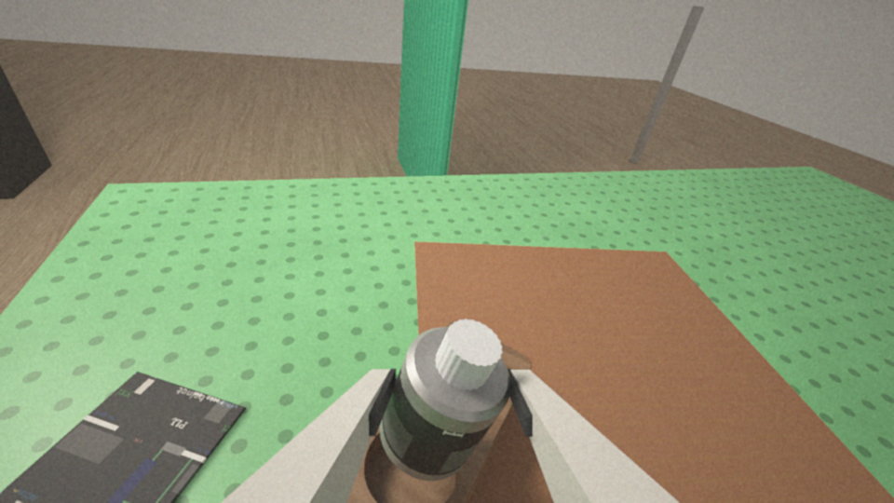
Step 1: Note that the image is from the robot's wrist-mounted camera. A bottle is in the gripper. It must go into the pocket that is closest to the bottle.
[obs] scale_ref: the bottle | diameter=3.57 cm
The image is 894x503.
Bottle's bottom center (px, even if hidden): (425, 433)
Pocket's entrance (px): (412, 463)
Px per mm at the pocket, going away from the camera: 2.6
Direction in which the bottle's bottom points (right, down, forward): [-0.31, 0.78, 0.55]
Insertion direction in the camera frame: [-0.11, 0.81, 0.58]
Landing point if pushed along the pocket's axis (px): (422, 452)
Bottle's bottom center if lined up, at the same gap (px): (414, 443)
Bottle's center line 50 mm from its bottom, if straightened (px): (438, 345)
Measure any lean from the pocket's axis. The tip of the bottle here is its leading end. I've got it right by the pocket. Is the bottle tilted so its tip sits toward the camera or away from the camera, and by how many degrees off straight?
Tip toward the camera, 2°
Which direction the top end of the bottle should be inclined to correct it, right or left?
It should be inclined to the left.
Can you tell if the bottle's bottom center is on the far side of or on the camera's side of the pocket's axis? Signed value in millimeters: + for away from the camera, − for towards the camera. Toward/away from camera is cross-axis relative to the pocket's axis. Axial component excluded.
4.5
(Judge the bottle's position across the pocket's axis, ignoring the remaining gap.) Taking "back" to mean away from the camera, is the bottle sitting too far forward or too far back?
too far back
